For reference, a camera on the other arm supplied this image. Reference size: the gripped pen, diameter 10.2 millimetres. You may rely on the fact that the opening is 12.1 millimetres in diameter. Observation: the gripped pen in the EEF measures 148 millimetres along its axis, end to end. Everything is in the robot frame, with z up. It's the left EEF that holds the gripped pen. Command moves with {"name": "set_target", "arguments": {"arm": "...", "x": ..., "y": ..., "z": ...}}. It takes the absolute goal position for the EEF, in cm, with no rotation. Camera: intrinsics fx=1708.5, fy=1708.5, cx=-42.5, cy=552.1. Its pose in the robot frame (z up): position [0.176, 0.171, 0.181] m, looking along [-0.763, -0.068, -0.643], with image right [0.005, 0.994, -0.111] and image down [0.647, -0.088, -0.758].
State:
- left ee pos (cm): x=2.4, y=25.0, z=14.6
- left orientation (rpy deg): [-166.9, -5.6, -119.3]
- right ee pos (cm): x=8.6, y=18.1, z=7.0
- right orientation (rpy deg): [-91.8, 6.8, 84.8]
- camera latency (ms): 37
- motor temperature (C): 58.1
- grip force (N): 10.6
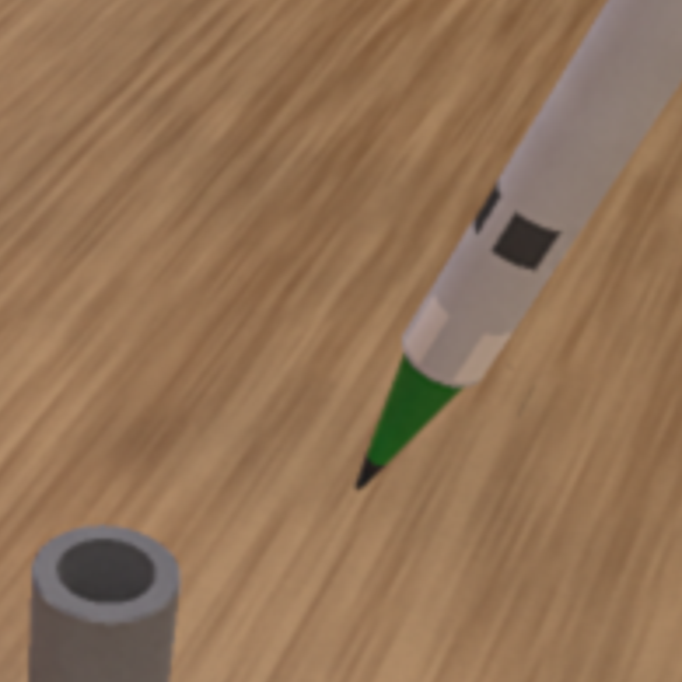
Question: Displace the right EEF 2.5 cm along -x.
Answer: {"name": "set_target", "arguments": {"arm": "right", "x": 6.1, "y": 18.1, "z": 7.0}}
